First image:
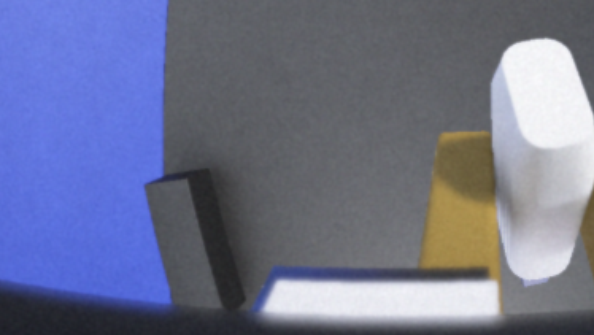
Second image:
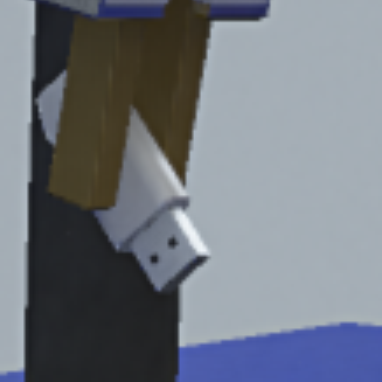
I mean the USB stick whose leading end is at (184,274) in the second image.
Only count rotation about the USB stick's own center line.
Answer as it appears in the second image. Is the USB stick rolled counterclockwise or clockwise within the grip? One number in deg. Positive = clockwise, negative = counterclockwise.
10

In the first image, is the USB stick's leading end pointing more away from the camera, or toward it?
away

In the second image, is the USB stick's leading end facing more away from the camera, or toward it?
toward

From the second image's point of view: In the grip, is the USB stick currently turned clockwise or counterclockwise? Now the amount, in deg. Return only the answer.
10° clockwise

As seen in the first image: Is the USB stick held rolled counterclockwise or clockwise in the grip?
counterclockwise
